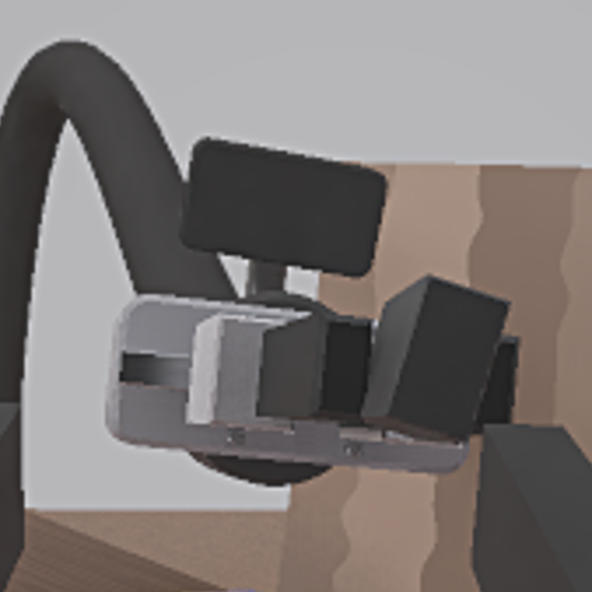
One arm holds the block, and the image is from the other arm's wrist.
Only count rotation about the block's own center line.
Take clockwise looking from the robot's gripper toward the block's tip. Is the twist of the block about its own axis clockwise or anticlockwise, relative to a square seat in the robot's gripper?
Anticlockwise
